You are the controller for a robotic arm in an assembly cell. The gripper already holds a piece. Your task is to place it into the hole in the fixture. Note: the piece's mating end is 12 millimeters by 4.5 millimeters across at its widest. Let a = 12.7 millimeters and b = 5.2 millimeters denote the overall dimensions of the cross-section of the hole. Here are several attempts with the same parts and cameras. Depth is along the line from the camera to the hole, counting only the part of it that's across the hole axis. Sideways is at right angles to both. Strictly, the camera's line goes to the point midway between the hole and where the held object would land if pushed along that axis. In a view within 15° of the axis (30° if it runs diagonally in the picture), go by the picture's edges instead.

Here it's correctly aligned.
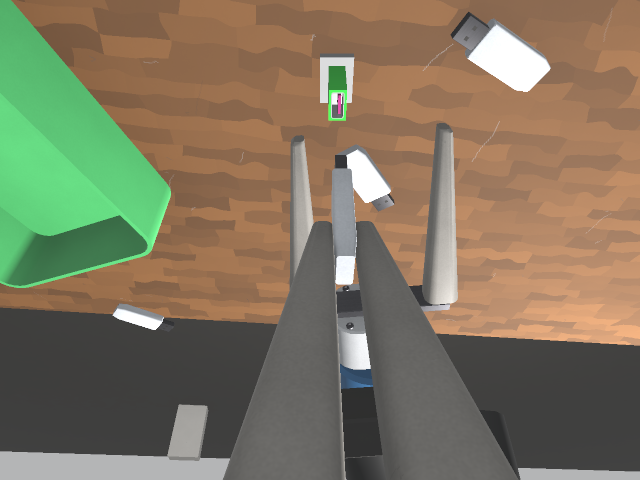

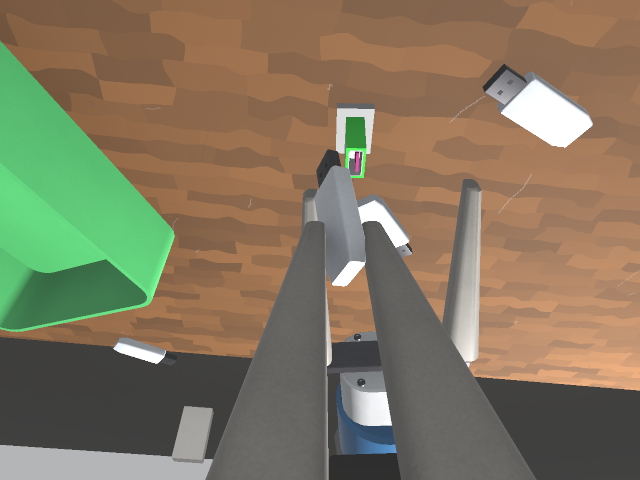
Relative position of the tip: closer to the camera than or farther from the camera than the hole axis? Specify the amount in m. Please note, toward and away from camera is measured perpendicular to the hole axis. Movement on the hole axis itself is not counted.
Closer, 0.010 m
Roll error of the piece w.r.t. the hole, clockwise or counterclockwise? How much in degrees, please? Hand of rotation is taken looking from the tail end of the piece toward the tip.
Clockwise, 22°
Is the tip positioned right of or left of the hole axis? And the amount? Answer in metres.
Left, 0.012 m
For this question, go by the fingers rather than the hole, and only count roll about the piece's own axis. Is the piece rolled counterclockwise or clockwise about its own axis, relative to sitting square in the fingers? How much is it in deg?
Clockwise, 23°
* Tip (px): [326, 161]
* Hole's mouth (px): [355, 163]

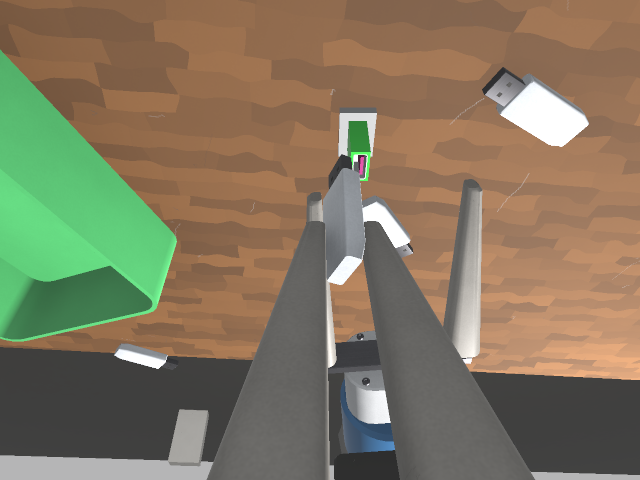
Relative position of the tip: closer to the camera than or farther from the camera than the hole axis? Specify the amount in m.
Closer, 0.010 m
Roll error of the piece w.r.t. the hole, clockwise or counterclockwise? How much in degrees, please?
Clockwise, 24°
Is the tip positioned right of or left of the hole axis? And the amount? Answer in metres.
Left, 0.008 m
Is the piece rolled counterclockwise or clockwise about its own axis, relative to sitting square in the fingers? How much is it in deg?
Clockwise, 24°
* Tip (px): [339, 166]
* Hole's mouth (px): [359, 167]

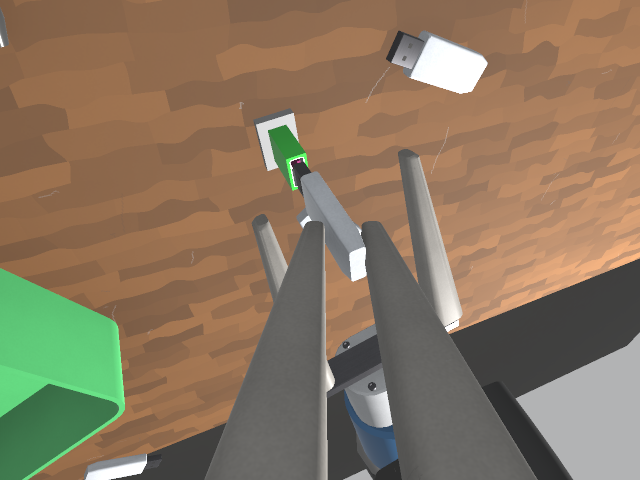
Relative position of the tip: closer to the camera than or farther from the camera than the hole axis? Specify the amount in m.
0.000 m
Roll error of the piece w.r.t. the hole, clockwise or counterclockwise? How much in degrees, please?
0°
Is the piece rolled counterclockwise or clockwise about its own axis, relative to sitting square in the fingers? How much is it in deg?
Counterclockwise, 7°
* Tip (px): [300, 174]
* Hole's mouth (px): [298, 172]

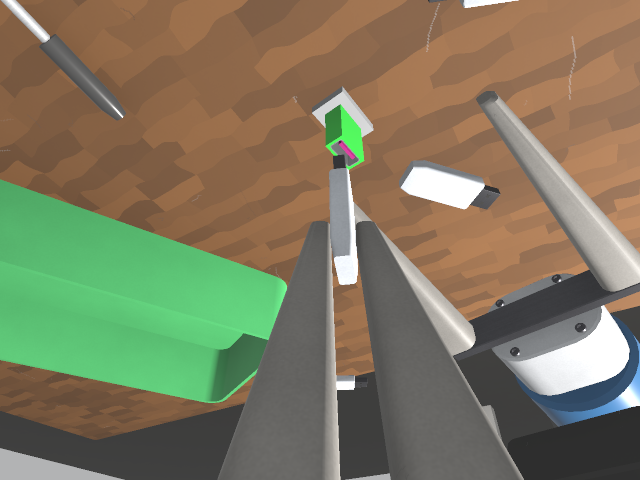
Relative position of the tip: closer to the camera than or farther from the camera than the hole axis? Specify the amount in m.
0.000 m
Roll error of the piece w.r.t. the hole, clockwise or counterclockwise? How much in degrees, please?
Clockwise, 29°
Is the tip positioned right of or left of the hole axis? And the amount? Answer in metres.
Left, 0.002 m
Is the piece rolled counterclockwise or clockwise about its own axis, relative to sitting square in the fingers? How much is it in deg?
Counterclockwise, 9°
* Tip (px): [340, 166]
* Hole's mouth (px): [345, 153]

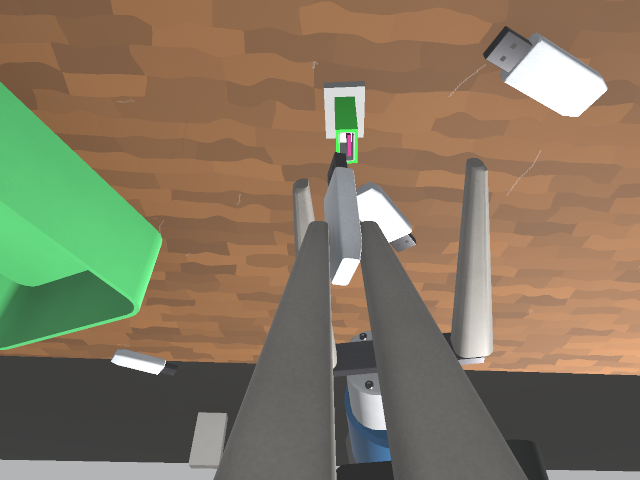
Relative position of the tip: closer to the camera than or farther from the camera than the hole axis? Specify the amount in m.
Farther, 0.006 m
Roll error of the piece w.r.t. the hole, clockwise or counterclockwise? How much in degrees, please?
Clockwise, 16°
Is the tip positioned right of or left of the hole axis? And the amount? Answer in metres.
Left, 0.004 m
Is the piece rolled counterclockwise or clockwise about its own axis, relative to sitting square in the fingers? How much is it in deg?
Clockwise, 14°
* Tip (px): [336, 164]
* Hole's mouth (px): [346, 147]

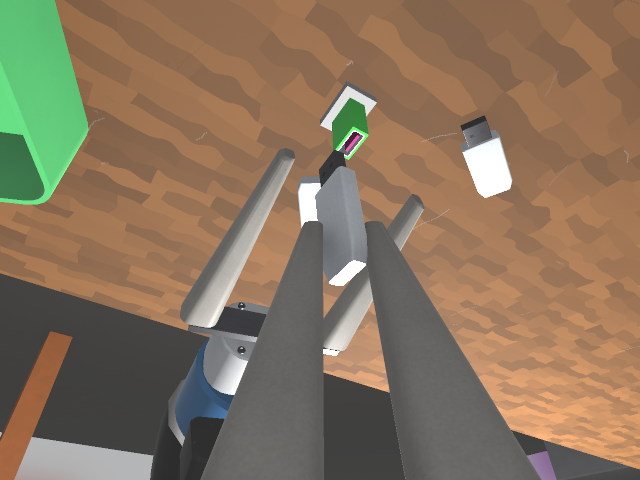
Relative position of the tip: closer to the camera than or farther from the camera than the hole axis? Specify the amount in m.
Closer, 0.009 m
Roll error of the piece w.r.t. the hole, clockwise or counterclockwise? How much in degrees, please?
Counterclockwise, 1°
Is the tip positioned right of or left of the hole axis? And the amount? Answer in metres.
Left, 0.009 m
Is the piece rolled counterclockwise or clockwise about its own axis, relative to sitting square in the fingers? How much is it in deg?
Clockwise, 31°
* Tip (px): [331, 161]
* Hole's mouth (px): [350, 143]

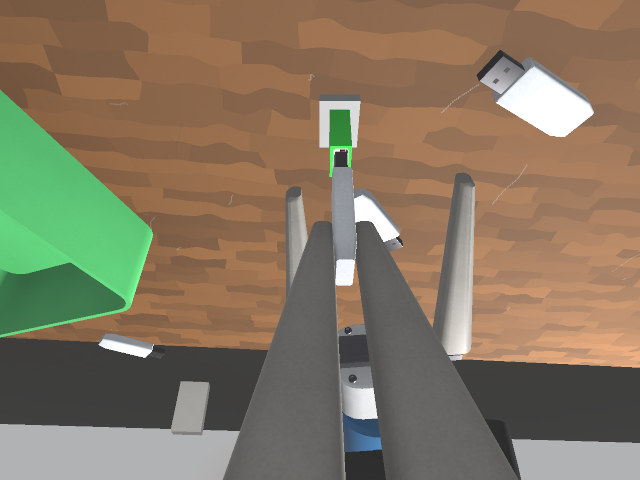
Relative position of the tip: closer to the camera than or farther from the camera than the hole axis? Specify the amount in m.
0.000 m
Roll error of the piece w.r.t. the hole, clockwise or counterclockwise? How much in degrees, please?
0°
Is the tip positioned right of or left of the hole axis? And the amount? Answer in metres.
0.000 m
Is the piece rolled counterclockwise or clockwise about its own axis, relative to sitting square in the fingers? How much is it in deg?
0°
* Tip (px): [340, 163]
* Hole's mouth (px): [340, 162]
